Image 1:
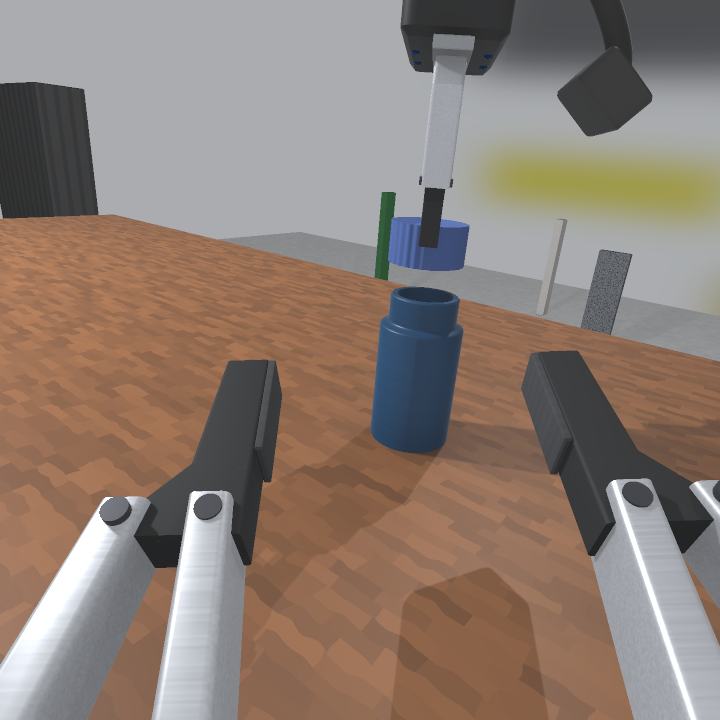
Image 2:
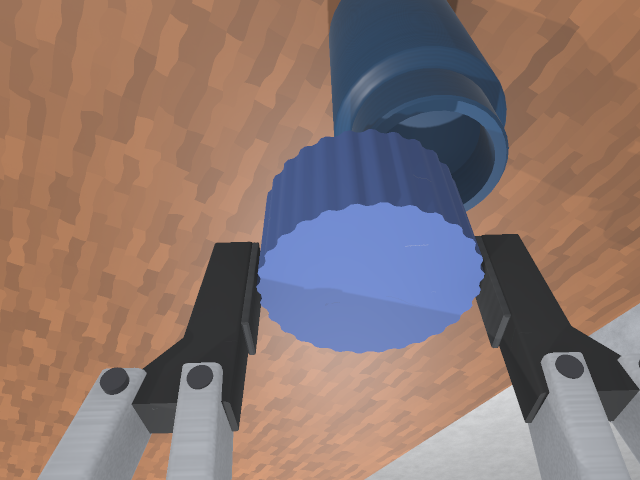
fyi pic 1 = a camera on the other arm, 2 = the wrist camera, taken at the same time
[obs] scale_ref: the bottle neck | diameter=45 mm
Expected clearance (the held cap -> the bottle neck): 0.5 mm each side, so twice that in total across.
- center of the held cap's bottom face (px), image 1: (425, 262)
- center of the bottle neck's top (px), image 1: (425, 294)
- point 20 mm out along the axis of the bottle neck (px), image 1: (429, 264)
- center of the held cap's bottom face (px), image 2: (361, 213)
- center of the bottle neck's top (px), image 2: (430, 168)
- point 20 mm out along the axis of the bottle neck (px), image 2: (444, 212)
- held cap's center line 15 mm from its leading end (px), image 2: (365, 252)
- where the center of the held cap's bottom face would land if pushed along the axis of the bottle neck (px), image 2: (357, 177)
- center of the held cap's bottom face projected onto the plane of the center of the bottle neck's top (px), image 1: (422, 287)
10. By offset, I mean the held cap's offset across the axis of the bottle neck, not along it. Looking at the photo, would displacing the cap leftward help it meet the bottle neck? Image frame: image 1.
No
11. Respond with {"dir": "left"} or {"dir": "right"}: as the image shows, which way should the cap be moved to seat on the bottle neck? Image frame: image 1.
{"dir": "right"}
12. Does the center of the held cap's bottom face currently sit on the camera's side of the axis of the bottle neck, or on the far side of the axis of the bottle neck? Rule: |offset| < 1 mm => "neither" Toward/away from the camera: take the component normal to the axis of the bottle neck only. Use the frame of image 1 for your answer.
far side
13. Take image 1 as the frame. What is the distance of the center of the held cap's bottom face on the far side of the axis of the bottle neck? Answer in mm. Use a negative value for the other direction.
21.5
